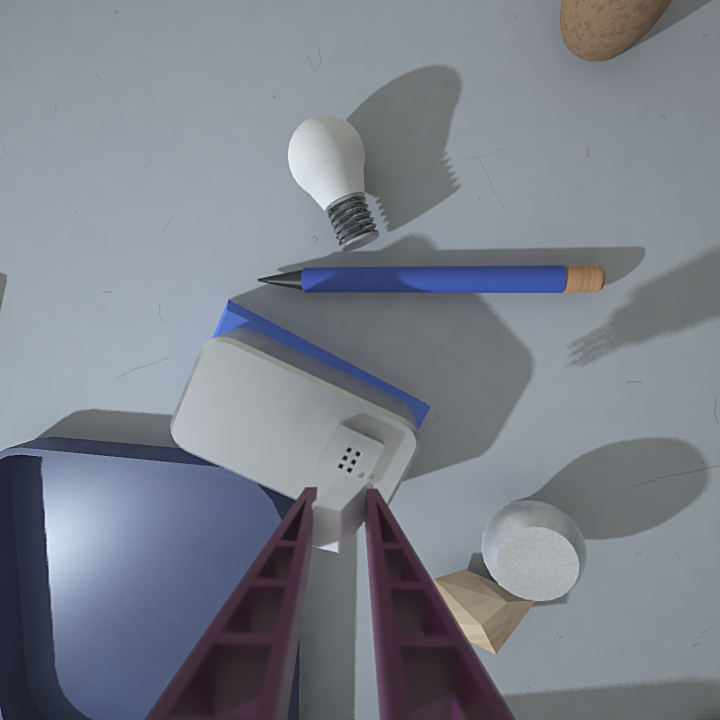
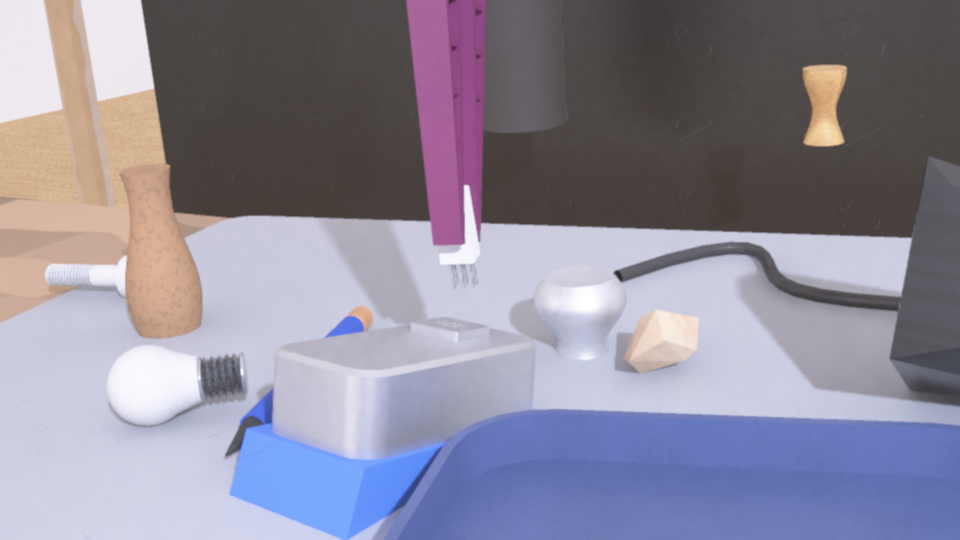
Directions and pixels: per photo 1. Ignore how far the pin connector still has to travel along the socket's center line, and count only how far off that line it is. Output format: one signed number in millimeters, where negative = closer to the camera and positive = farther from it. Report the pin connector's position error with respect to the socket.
2

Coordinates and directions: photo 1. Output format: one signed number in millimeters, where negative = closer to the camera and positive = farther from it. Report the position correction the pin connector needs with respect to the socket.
-2

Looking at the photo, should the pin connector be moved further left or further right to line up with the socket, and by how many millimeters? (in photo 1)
Further left, 5 mm

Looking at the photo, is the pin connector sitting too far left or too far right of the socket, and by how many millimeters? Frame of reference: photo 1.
Too far right, 5 mm

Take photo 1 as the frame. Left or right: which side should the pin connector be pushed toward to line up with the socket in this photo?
left

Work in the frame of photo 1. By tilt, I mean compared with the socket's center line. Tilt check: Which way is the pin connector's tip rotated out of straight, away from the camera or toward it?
The tip is rotated 7° away from the camera.

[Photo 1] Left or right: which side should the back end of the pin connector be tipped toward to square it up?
Right

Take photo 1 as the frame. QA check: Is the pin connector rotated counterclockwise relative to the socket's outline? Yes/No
Yes

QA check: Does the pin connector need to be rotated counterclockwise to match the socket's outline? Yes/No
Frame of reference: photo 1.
No

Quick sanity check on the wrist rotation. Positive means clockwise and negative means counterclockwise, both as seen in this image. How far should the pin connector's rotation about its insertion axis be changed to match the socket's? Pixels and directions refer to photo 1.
23°
